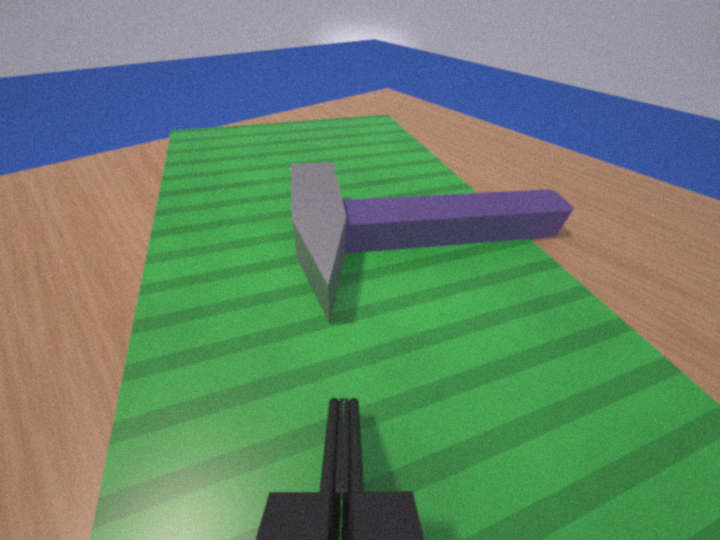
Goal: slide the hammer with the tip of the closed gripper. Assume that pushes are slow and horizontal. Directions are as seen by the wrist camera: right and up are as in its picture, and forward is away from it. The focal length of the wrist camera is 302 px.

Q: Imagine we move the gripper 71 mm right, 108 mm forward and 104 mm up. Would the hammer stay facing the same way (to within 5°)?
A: No
